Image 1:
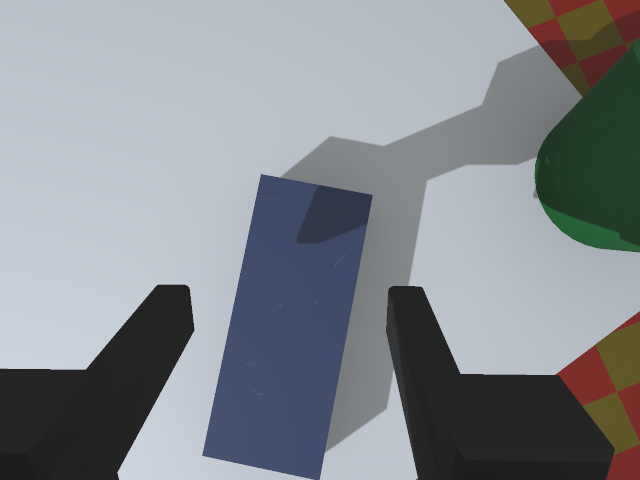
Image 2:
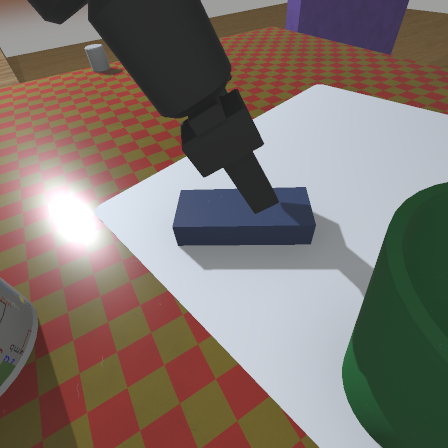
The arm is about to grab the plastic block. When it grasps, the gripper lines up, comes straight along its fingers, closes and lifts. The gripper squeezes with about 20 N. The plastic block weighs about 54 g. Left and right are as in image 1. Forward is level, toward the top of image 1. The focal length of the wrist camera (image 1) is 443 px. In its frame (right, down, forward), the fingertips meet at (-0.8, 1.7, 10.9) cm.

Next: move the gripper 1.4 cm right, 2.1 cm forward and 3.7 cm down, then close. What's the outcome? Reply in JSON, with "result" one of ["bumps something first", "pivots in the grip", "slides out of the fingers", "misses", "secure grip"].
{"result": "bumps something first"}

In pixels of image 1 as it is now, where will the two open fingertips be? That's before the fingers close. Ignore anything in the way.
(270, 239) and (415, 240)

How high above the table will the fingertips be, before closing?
1.0 cm

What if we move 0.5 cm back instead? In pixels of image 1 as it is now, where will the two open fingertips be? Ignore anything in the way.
(191, 329) and (387, 331)

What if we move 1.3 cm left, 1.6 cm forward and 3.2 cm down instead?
(183, 254) and (331, 254)
